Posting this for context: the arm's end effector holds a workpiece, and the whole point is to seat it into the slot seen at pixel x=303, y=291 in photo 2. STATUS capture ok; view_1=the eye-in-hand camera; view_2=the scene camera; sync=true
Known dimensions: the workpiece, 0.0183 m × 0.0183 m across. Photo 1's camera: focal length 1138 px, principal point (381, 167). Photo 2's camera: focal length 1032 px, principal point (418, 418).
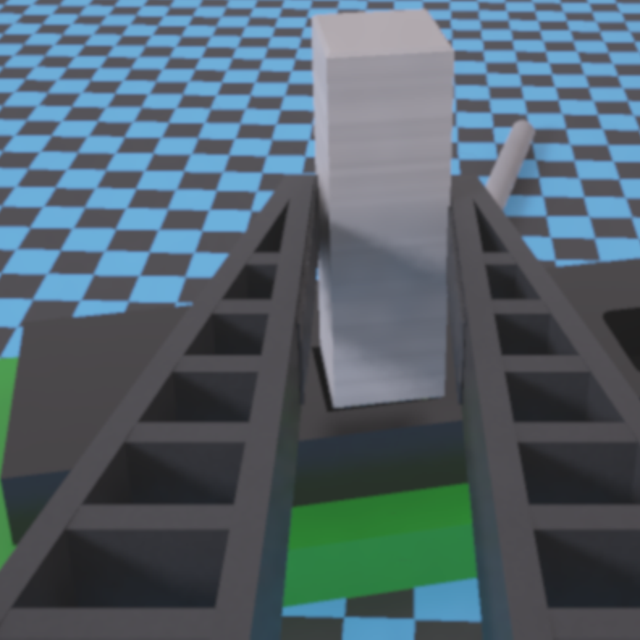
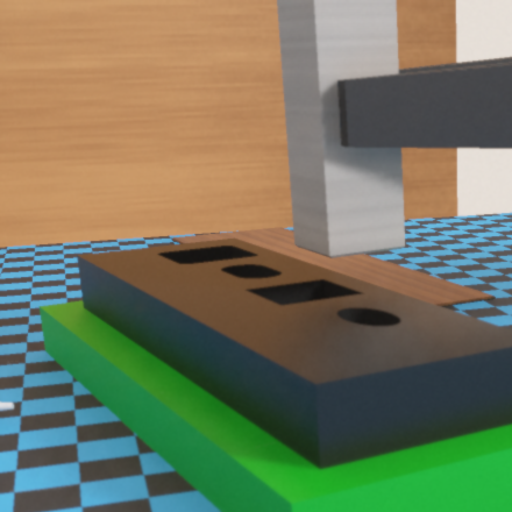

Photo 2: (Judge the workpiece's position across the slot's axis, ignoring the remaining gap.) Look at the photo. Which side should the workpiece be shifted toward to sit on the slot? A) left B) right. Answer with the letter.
A
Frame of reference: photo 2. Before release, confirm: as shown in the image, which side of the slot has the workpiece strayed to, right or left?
Right
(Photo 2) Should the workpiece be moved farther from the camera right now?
No
